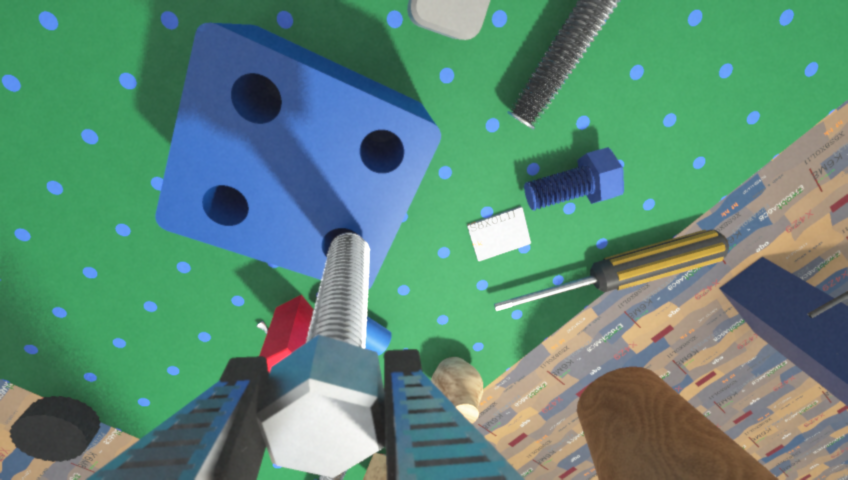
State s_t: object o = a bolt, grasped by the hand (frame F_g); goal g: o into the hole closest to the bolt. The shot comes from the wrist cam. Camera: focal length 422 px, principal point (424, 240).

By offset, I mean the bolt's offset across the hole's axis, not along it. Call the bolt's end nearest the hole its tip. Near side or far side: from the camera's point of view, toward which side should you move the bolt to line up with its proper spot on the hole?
Far side
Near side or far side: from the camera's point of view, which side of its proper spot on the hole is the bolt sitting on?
Near side
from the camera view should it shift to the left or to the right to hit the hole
to the left
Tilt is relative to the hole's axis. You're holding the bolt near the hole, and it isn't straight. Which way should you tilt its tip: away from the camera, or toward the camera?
toward
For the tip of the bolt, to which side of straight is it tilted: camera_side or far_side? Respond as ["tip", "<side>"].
["tip", "far_side"]
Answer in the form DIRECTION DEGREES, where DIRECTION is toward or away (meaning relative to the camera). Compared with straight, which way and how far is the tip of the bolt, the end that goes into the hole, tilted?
away 2
